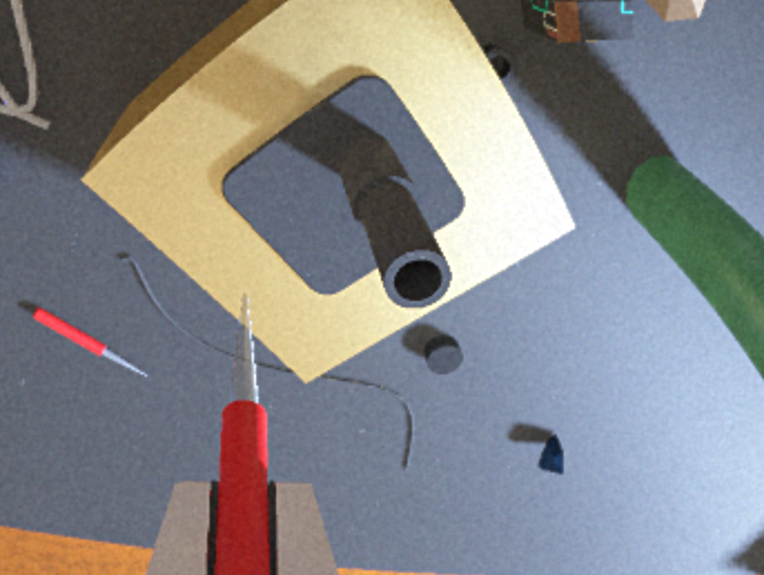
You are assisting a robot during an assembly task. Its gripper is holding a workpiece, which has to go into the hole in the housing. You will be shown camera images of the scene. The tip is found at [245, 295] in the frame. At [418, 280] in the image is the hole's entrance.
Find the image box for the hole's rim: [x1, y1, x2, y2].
[393, 259, 442, 301]
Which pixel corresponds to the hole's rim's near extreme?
[416, 259]
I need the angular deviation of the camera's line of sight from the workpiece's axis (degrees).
34°
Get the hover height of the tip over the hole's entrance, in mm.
3.4 mm
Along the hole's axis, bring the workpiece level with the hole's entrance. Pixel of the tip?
[245, 287]
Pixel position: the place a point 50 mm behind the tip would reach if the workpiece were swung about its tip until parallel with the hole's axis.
[242, 469]
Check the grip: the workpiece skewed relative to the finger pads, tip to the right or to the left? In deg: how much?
0°
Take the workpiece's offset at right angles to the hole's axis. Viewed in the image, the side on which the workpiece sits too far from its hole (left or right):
Left
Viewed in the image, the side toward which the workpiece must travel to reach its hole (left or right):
Right
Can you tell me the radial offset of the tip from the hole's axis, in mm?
40.7 mm
